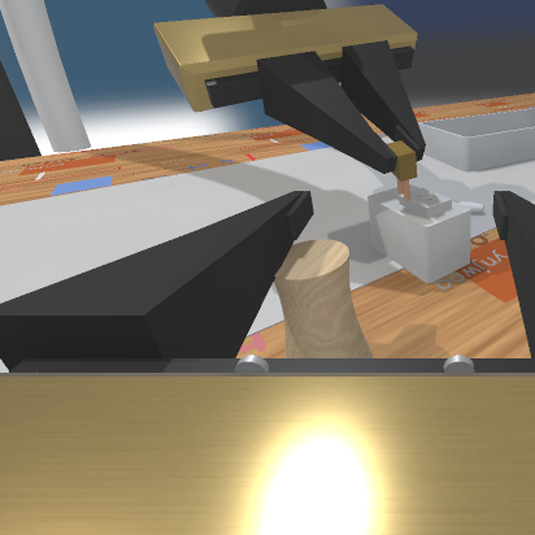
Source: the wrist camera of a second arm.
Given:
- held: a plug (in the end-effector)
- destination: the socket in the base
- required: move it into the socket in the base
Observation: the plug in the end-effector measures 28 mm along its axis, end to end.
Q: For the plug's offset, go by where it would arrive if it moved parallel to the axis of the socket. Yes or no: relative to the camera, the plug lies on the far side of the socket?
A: No
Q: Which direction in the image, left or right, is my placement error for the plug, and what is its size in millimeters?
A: Left, 10.7 mm
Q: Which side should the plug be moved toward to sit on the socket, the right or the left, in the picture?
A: right
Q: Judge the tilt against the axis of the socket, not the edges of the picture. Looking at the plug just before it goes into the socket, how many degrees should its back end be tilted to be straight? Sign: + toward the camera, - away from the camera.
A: -10°
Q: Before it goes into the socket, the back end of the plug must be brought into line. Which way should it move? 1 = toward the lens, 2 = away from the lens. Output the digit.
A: 2
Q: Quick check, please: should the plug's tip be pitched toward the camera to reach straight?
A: Yes
